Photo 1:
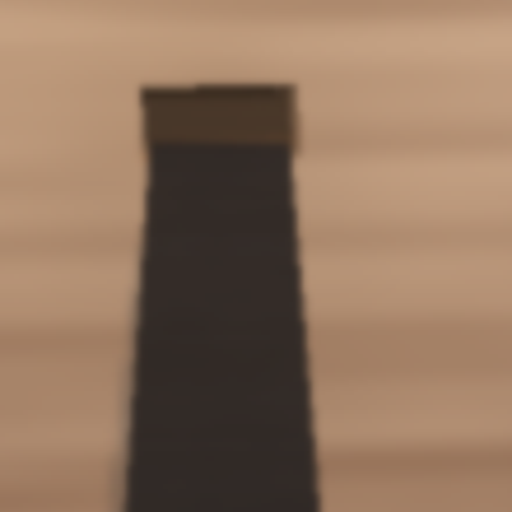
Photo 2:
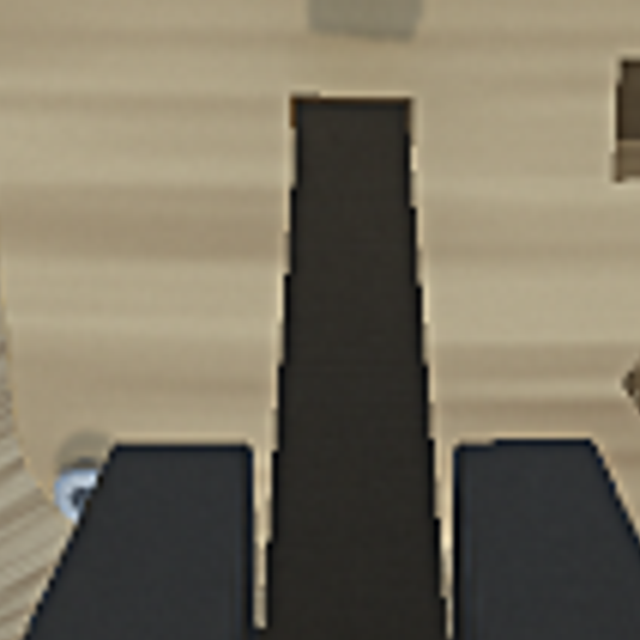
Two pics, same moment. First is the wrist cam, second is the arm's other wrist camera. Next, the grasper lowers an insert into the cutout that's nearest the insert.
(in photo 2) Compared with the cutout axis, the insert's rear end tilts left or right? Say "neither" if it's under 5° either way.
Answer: neither
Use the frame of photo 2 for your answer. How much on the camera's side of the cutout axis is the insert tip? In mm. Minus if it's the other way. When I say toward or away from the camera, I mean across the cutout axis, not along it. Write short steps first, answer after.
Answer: Tip at [352, 122], cutout at [351, 121]
Gap along the axis ≈ 3.1 mm
Pushed straight in, it lands at [353, 100]
Its miss has a component of 21.3 px towards the camera
Scale that way ≈ 13.03 px/mm
Offset = 21.3 / 13.03 = 1.6 mm
Answer: 1.6
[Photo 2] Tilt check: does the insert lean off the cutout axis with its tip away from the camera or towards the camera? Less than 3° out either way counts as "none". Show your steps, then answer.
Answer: If it were straight, the insert would be seen about 29° from end-on
It's seen about 20° from end-on
Its rear end leans 29 - 20 = 9° towards the camera, so its tip points away from the camera
Answer: away
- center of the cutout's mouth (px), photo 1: [220, 122]
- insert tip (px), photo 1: [220, 166]
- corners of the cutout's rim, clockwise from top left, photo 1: [140, 86], [298, 82], [299, 158], [141, 162]
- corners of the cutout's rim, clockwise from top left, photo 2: [290, 95], [412, 96], [412, 147], [291, 146]
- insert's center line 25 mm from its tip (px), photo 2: [352, 279]
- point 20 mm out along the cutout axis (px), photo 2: [339, 283]
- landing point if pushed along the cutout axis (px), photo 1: [217, 153]
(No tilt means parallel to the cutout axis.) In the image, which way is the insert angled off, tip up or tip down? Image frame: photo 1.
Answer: Tip up
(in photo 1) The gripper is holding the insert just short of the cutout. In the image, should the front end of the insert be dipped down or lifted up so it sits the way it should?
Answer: down
